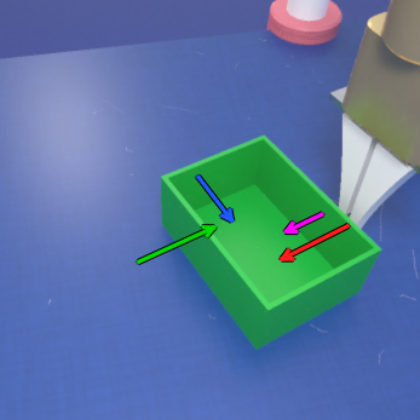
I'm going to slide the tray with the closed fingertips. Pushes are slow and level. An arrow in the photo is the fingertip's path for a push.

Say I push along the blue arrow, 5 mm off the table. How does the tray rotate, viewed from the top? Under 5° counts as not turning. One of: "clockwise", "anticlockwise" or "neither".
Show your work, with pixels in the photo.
The push goes from (198, 176) to (231, 220).
In the photo, it goes mostly down.
The center of mass is at (259, 240). Projected to the push's height, it's at (256, 252).
The push's line passes through the center of mass.
Pushing down, through the center of mass, slides it with almost no turn.
Answer: neither
